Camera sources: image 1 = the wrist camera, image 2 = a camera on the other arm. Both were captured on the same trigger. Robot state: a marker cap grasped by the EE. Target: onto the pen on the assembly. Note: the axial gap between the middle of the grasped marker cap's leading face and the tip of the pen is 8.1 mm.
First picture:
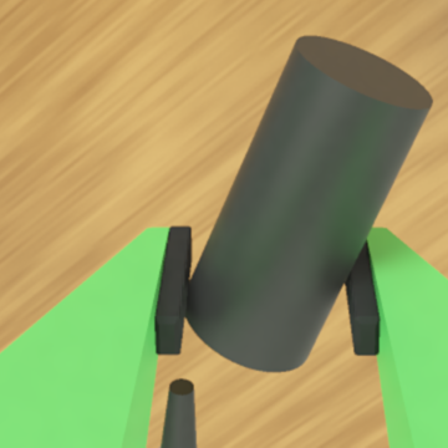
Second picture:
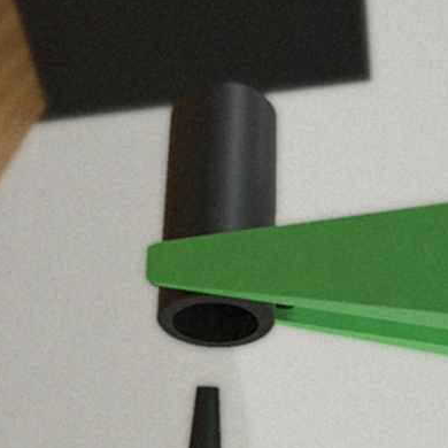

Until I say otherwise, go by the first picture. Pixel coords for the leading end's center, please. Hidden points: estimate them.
[245, 325]
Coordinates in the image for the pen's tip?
[181, 386]
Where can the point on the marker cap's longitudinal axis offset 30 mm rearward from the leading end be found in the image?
[362, 74]
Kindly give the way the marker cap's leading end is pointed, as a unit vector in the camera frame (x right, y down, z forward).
[-0.38, 0.89, 0.26]
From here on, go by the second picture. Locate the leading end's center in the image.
[215, 323]
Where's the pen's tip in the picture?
[207, 386]
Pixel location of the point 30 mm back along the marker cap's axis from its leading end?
[223, 122]
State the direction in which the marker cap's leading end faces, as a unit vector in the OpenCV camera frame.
[-0.04, 0.92, -0.39]
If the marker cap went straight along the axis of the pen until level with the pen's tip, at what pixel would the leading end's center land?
[212, 390]
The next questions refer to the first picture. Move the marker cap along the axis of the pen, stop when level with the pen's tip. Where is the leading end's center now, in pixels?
[240, 391]
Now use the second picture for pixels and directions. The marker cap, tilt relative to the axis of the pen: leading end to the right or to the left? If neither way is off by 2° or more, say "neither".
neither
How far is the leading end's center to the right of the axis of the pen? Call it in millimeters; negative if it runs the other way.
+1
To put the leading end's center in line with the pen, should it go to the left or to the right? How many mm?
Left, 1 mm
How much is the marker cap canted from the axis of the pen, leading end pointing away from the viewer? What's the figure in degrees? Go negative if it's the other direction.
-19
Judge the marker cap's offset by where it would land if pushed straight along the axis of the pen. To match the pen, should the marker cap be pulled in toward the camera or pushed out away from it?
Pulled in
